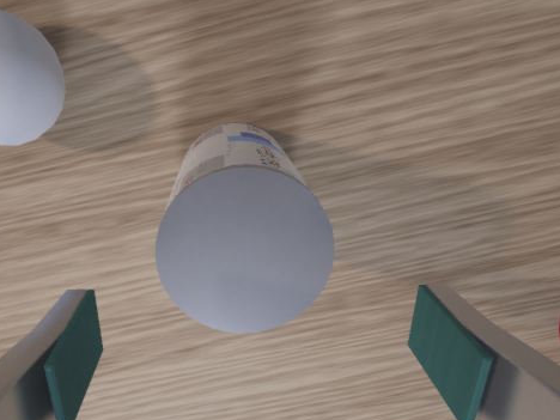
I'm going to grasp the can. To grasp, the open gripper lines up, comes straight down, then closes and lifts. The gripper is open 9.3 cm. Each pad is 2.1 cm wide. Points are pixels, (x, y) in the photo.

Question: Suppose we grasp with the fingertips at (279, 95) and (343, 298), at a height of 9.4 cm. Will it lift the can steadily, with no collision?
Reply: No.
